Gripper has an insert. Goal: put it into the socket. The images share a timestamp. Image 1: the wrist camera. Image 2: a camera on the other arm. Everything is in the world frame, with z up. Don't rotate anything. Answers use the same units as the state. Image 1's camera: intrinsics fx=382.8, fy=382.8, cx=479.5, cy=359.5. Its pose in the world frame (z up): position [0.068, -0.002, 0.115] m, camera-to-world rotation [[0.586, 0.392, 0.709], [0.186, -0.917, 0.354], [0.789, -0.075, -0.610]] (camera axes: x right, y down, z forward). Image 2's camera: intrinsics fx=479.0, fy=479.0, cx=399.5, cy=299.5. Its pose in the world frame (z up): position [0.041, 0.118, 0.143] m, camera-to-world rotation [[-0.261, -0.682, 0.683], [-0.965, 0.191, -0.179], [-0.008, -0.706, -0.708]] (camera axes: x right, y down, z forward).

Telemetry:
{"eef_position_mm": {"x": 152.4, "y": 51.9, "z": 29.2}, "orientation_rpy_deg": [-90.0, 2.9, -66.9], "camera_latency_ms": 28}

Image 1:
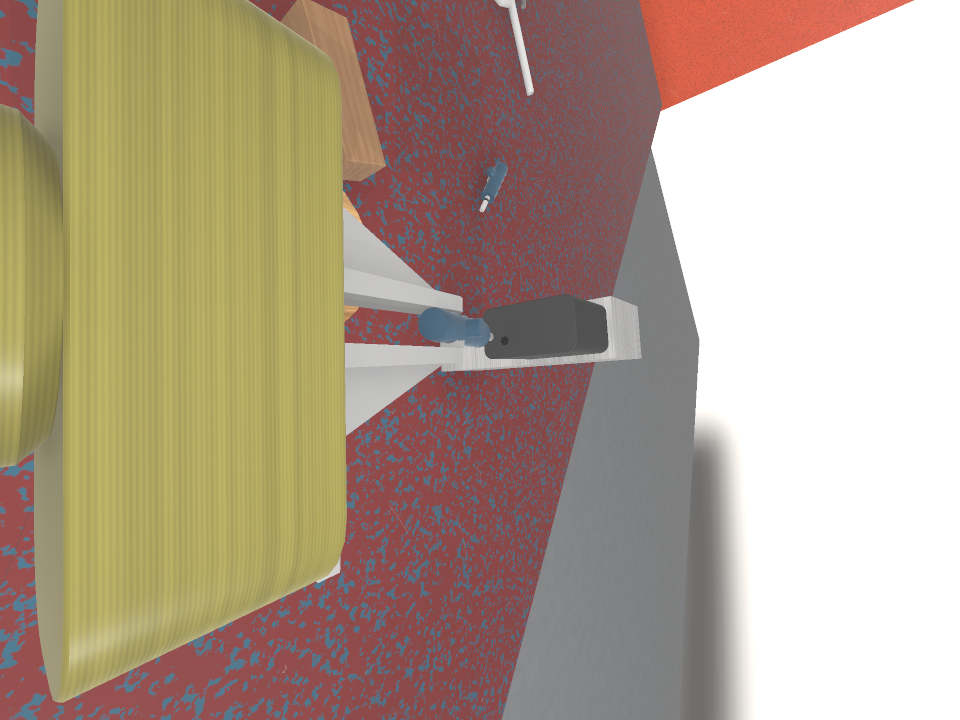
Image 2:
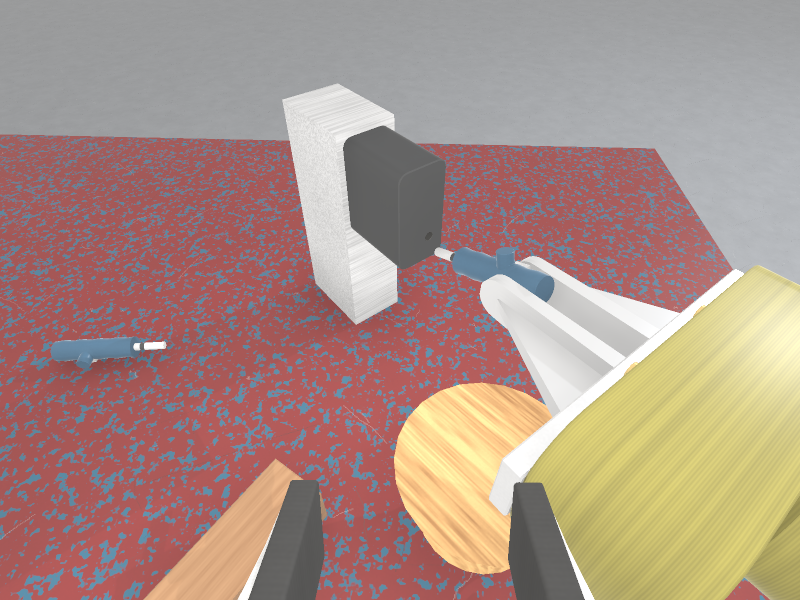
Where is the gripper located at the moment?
{"x": 152.4, "y": 51.9, "z": 29.2}
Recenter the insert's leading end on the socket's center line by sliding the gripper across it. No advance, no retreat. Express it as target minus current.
{"x": 0.6, "y": -1.5, "z": 2.4}
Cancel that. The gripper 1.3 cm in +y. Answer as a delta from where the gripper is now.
{"x": 0.0, "y": 13.0, "z": 0.0}
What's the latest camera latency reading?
28 ms
